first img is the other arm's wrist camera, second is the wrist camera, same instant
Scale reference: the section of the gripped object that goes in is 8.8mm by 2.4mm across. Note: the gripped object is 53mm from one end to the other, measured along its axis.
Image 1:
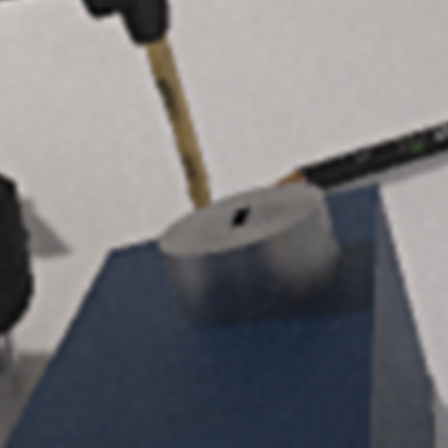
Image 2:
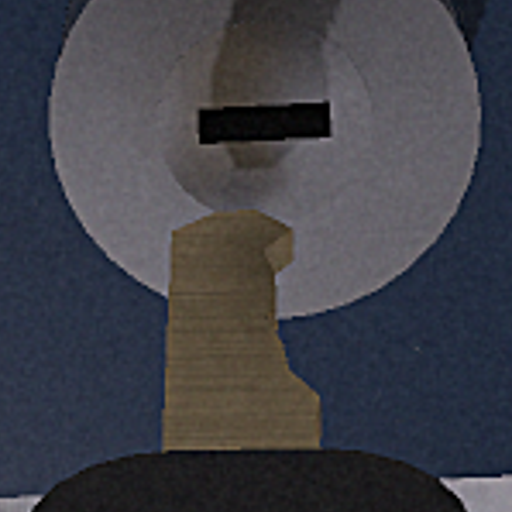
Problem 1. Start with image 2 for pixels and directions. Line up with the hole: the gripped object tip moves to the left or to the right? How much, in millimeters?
right, 2.1 mm
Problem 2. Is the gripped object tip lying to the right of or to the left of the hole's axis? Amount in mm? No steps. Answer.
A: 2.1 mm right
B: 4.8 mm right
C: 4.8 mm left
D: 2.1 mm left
D
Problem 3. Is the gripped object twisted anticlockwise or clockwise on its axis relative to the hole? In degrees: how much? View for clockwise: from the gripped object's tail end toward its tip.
clockwise, 2°
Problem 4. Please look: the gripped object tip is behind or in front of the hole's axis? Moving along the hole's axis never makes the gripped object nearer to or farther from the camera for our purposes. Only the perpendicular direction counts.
behind
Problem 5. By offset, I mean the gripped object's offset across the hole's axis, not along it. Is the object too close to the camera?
No.
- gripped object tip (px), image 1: (203, 205)
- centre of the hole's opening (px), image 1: (240, 217)
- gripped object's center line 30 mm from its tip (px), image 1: (155, 41)
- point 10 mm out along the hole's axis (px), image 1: (225, 163)
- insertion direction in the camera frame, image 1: [0.25, 0.95, 0.16]
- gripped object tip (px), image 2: (237, 226)
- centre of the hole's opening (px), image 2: (264, 122)
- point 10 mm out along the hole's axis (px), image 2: (268, 183)
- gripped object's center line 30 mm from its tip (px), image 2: (245, 471)
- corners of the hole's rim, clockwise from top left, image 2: (196, 108), (329, 101), (331, 137), (199, 144)
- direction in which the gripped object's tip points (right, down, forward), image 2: [0.03, -0.24, 0.97]
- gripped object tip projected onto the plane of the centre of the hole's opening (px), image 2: (237, 207)
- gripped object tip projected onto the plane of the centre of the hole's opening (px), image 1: (208, 221)
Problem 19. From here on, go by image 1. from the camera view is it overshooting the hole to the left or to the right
to the left
